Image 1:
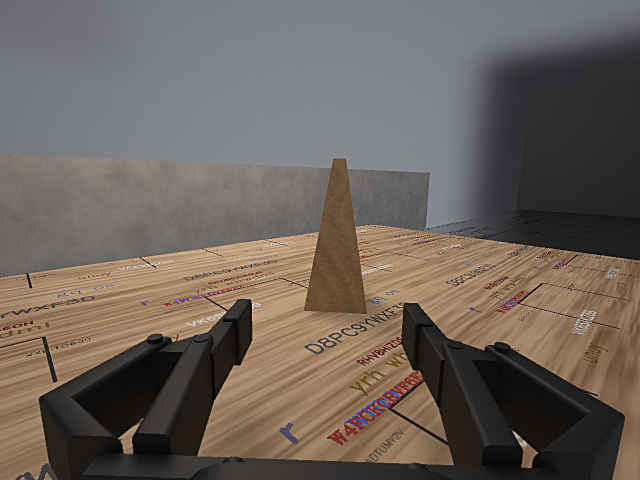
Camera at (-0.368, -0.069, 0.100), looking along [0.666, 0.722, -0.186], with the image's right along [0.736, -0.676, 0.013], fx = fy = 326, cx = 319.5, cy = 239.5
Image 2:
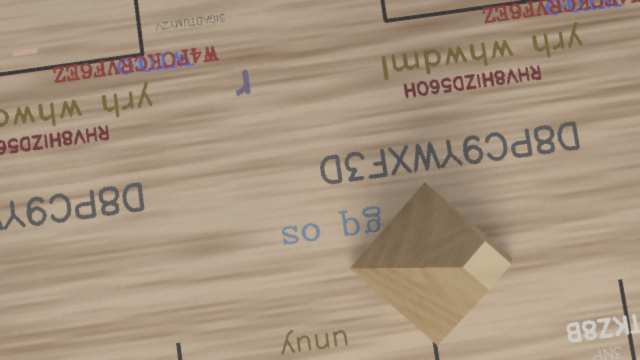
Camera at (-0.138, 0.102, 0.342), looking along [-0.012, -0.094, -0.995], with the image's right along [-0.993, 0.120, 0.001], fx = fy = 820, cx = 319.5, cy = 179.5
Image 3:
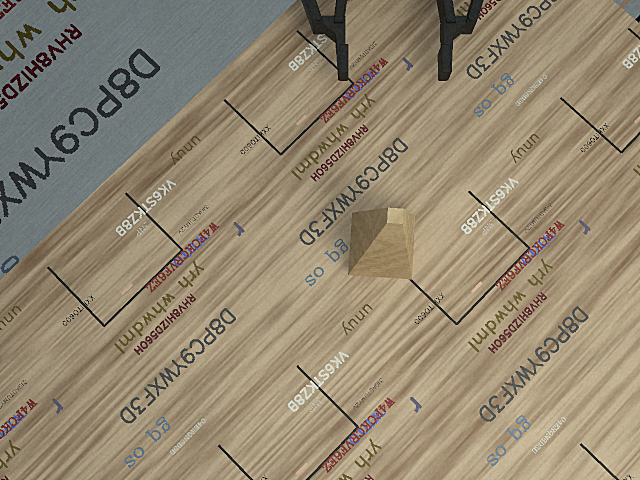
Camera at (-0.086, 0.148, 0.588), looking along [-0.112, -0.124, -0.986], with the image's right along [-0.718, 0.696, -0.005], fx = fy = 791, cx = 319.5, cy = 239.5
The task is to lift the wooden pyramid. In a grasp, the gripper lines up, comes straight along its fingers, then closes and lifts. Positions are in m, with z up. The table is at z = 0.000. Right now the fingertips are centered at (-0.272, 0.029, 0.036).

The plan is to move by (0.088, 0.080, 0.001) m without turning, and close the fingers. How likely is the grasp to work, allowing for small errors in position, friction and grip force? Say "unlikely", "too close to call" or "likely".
likely

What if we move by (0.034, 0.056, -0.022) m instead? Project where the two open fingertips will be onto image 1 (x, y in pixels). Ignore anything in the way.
(253, 310) and (355, 312)

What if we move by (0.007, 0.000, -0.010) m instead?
(266, 334) and (409, 338)

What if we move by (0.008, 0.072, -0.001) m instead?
(203, 281) and (309, 283)

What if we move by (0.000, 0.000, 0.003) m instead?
(252, 313) and (402, 317)
